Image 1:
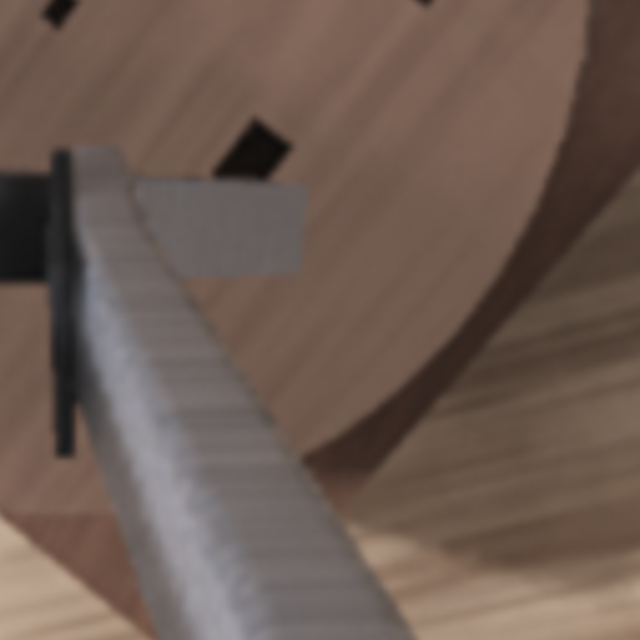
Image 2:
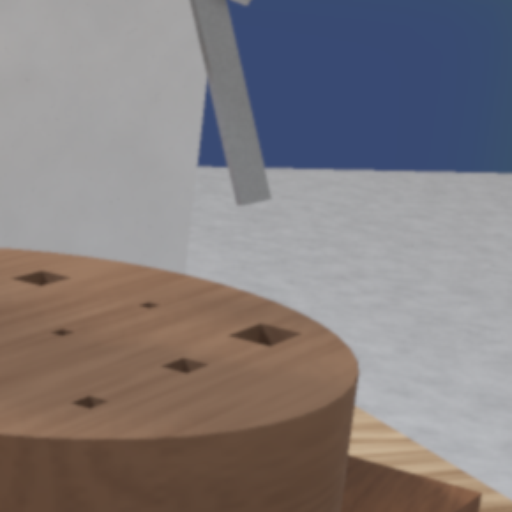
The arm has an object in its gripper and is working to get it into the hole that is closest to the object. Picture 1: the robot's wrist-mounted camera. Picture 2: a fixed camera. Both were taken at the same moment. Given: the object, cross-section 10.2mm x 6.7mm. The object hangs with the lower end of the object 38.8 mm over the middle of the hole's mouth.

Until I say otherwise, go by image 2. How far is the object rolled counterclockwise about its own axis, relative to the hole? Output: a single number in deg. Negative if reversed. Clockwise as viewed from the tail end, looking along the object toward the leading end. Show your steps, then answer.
Across its leading end, its midline runs from [239, 206] to [268, 199]
Matched to the hole, that would run from [241, 205] to [266, 199]
So it's rolled about 36° counterclockwise
So: 36
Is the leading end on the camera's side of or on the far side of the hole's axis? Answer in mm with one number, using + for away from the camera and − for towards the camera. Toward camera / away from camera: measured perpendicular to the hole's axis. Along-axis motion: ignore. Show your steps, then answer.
Image 2: leading end at [253, 202], hole at [185, 365]
Image 1: leading end at [279, 226], hole at [251, 160]
Let g be the gap along the axis, d the offset away from image 2's camera, and s the offset to the right in image 2
s ≈ 11.2 mm
In image 2 it looks 37.8 mm out along the axis: 0.96 g + 0.28 d = 37.8
In image 1 it looks 2.9 mm out along the axis: 0.28 g - 0.78 d - 0.56 s = 2.9
Solving: g = 38.7 mm, d = 2.2 mm
So: 2.2
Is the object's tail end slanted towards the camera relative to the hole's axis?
No
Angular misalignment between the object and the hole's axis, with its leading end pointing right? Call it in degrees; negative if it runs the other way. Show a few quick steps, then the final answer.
Leading end at [253, 202]
30 mm back along its center line: [223, 71]
If it were straight, that would be at [269, 69]
The difference has a component of 45.2 px left
At about 4.52 px/mm, that's 45.2 / 4.52 = 10.0 mm
Its tail end leans asin(10.0 / 30) = 19° that way, so its leading end points right
So: 19
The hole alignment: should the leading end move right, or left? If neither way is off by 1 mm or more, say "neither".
Left
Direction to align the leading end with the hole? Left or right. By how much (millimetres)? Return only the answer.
Left, 11.2 mm
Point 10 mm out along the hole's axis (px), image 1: [236, 175]
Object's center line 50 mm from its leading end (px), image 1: [26, 225]
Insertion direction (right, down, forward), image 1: [0.26, -0.24, 0.93]
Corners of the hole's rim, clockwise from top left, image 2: [160, 366], [183, 357], [209, 364], [186, 373]
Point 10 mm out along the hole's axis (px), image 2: [189, 323]
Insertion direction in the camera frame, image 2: [-0.10, 0.97, 0.21]
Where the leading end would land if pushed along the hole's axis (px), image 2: [234, 368]
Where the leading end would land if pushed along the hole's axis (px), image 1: [334, 161]
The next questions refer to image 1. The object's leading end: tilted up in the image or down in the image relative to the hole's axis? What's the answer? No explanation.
Down
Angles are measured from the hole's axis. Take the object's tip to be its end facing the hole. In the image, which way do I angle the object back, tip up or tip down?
Tip up
